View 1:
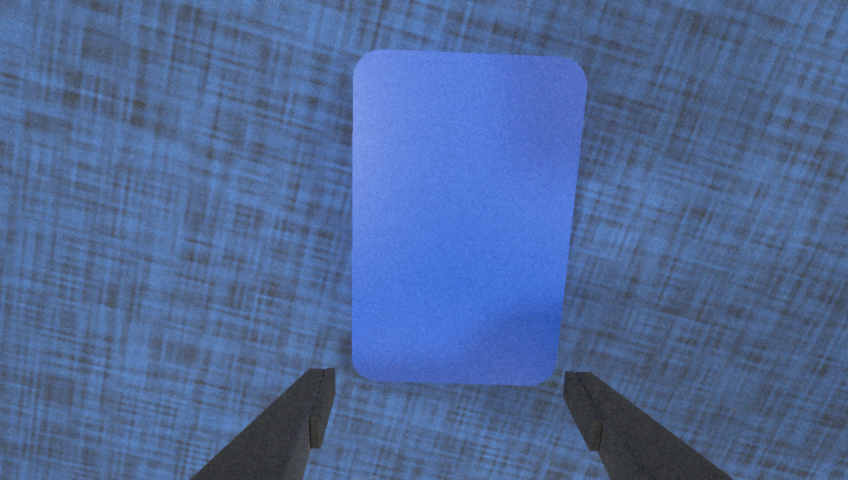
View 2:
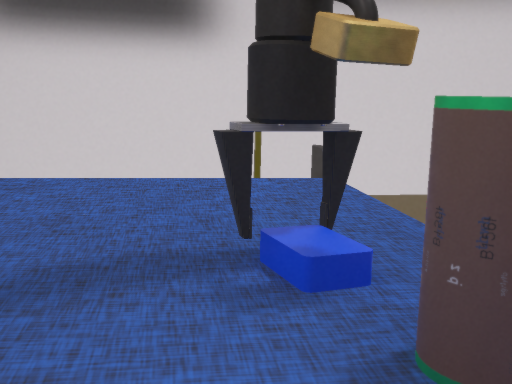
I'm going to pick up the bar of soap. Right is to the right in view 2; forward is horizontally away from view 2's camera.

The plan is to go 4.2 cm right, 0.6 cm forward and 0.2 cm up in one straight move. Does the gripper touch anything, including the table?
Yes.
